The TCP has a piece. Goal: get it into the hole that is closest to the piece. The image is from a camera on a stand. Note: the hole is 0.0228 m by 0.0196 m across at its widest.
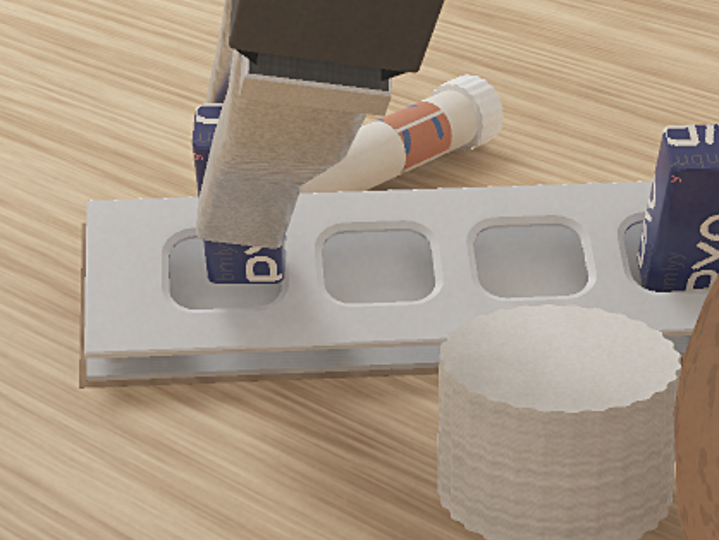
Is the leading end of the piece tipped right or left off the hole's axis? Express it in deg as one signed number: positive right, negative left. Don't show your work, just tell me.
3
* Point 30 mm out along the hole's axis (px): (221, 168)
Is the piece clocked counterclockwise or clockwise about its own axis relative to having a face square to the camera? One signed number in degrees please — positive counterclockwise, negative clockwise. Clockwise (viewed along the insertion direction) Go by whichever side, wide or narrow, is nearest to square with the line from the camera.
-7
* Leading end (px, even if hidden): (247, 262)
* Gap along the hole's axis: 1.6 mm
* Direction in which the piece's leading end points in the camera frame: [0.03, 0.67, 0.75]
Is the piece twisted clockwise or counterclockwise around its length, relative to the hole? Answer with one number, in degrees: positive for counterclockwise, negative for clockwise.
-5
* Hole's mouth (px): (224, 268)
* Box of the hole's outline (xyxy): [168, 231, 281, 306]
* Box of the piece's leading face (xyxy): [209, 240, 284, 283]
